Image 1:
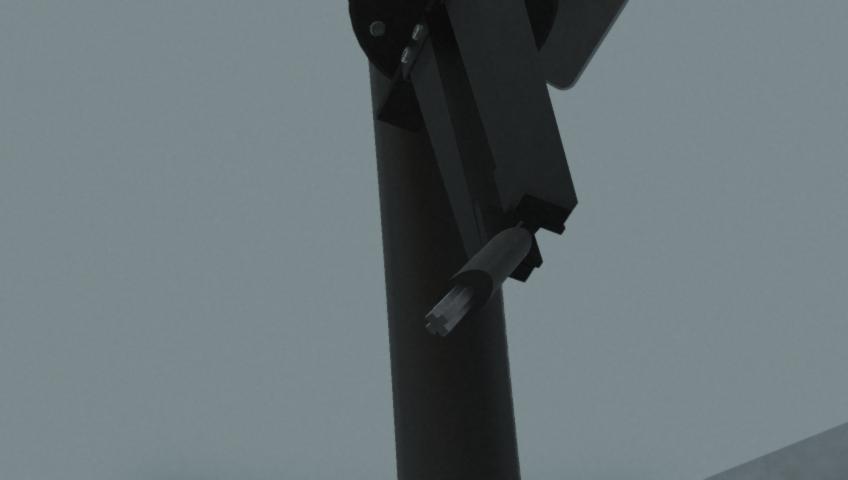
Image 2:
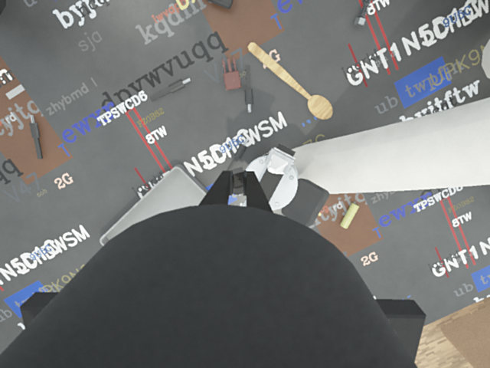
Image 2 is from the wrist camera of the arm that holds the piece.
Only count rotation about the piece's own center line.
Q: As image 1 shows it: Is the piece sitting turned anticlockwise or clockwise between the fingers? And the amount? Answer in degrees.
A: 17° clockwise
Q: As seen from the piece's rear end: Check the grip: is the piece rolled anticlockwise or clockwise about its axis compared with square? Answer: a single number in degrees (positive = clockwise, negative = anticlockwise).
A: -17
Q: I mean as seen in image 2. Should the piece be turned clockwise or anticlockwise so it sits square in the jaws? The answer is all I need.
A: clockwise
